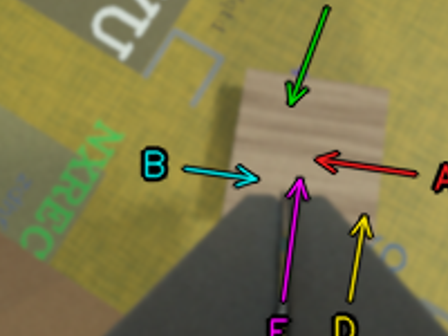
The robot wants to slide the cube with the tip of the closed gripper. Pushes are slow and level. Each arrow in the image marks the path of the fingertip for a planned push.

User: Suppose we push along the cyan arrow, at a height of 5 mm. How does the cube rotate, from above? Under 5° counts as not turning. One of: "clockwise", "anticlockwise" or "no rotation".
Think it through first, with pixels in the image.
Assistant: The push goes from (185, 168) to (255, 178).
In the image, it goes mostly right.
The center of mass is at (306, 156).
The push's line passes below the center of mass.
Pushing right, below the center of mass, turns it counterclockwise.
Answer: anticlockwise
